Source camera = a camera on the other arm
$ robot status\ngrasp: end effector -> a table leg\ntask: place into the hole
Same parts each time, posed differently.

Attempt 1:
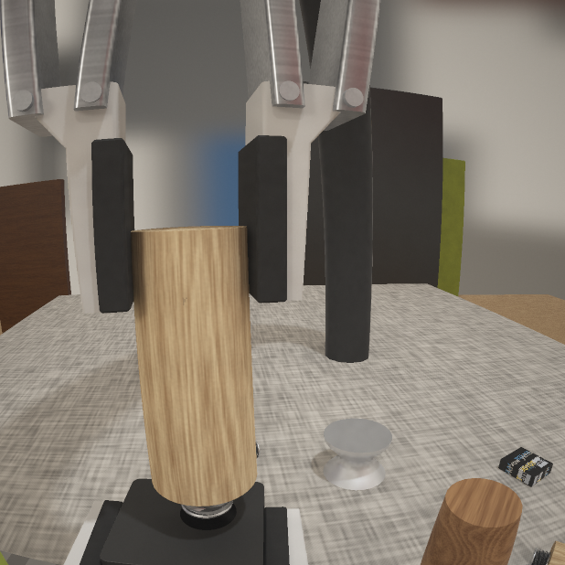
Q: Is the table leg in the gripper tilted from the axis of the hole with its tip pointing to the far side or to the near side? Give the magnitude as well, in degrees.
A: 0.0°
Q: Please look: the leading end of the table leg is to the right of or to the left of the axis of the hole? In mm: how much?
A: 0.0 mm
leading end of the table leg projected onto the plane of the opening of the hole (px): [208, 511]

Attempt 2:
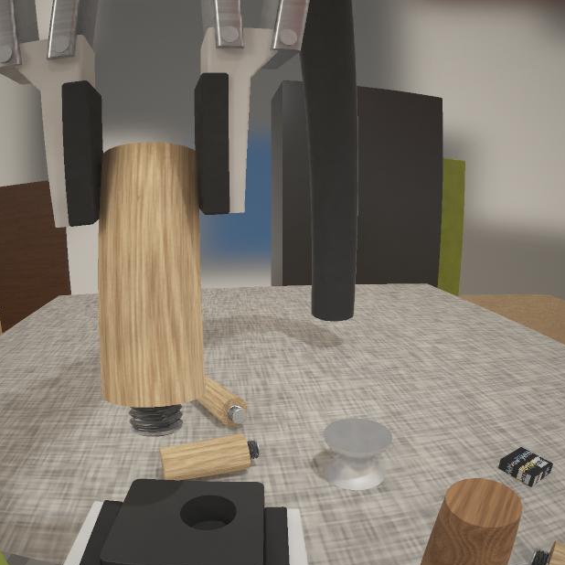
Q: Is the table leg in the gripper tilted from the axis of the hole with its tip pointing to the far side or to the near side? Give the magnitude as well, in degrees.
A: 8.6° to the near side
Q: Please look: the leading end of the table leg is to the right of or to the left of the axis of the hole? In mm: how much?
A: 12.2 mm left
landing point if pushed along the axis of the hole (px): [166, 495]
